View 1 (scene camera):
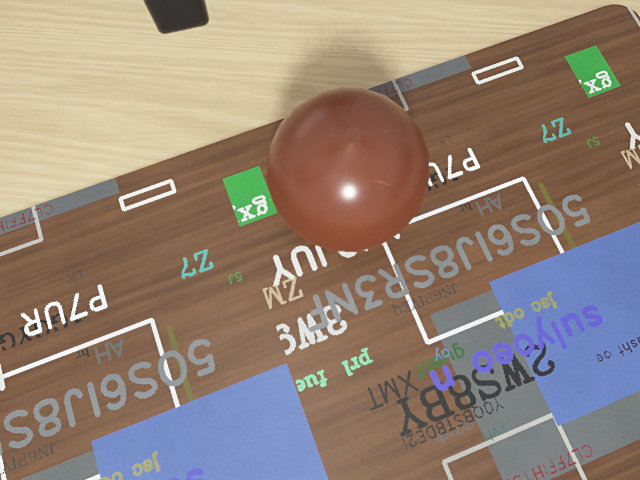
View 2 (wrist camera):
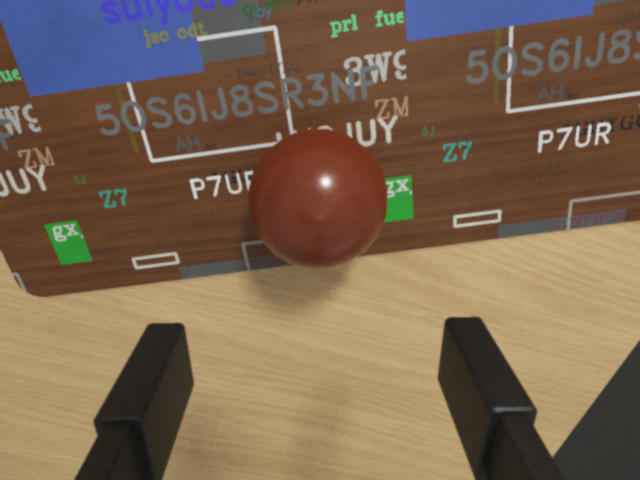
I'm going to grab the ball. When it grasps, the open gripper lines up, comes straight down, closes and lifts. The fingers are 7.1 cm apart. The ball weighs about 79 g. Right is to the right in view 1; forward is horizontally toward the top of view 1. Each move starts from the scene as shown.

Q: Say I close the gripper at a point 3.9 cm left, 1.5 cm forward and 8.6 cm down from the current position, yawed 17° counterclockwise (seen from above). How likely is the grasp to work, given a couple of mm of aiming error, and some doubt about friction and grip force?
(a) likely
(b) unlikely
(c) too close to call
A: b

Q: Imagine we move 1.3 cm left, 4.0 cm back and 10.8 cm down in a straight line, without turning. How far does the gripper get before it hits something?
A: About 7.6 cm

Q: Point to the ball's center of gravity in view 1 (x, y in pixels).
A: (347, 171)

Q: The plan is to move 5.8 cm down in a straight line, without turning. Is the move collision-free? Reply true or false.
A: true

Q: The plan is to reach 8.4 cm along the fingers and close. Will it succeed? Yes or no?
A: Yes

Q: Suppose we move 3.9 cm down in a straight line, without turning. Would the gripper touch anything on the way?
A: No
